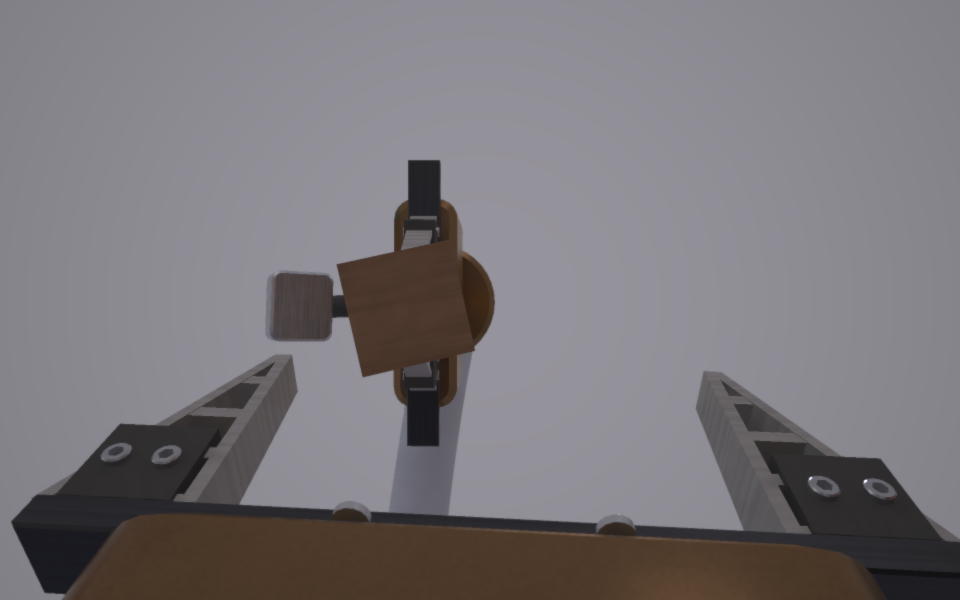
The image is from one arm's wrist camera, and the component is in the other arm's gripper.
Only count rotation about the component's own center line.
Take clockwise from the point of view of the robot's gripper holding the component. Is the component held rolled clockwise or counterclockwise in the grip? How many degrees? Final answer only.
clockwise, 13°
